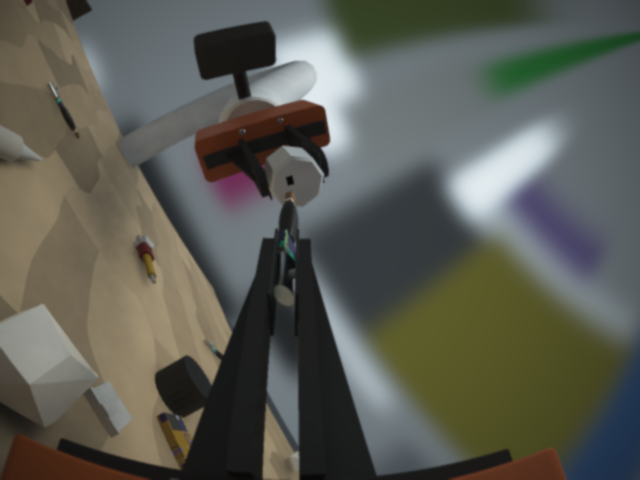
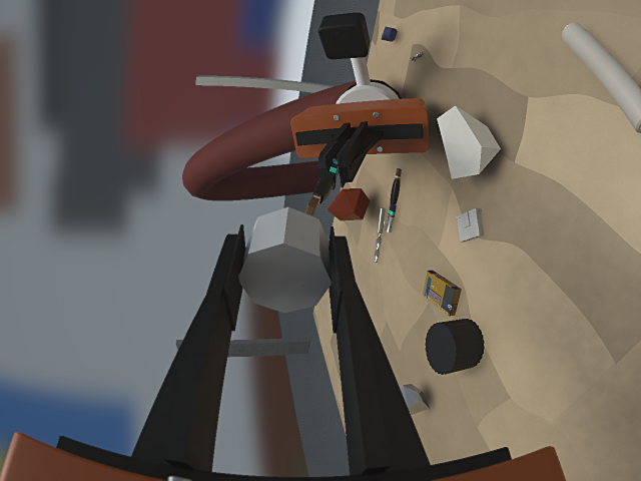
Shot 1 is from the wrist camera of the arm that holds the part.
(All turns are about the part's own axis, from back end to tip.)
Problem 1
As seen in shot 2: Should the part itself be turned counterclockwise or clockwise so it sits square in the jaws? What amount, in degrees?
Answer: 23° counterclockwise

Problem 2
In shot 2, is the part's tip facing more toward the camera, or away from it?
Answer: toward

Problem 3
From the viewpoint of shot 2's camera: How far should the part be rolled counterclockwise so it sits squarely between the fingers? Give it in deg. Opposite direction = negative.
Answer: 23
